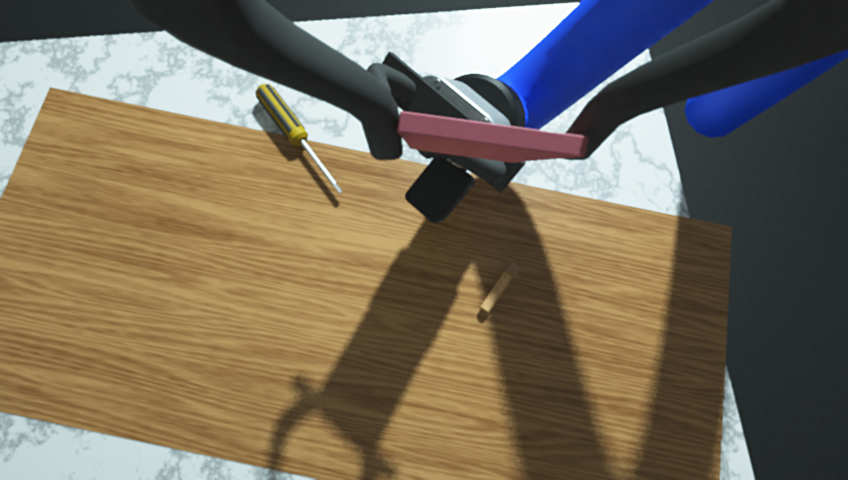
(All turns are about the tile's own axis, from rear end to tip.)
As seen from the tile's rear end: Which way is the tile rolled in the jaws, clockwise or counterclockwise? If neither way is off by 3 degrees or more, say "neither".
clockwise
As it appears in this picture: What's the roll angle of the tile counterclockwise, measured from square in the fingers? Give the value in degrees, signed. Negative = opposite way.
-8
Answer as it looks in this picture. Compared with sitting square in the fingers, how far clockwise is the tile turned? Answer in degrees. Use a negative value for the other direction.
8
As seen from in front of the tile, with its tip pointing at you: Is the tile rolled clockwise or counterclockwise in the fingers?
counterclockwise
